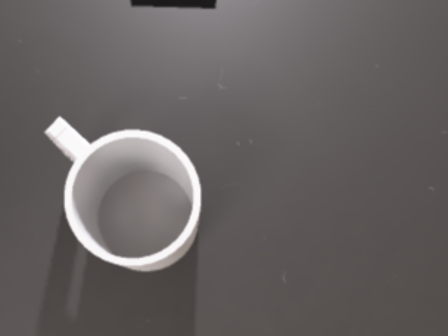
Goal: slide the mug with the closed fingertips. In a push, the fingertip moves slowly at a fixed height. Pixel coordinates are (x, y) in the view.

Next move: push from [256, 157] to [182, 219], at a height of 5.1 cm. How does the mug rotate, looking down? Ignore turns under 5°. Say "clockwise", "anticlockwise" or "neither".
clockwise
